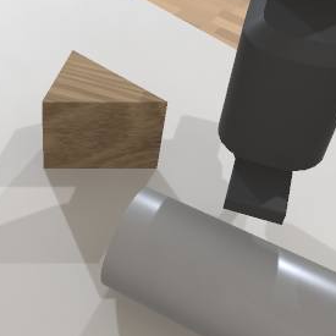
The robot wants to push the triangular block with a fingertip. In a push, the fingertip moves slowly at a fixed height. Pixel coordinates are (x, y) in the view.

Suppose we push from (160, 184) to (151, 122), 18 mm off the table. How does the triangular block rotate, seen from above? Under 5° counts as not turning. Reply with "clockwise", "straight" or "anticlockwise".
anticlockwise
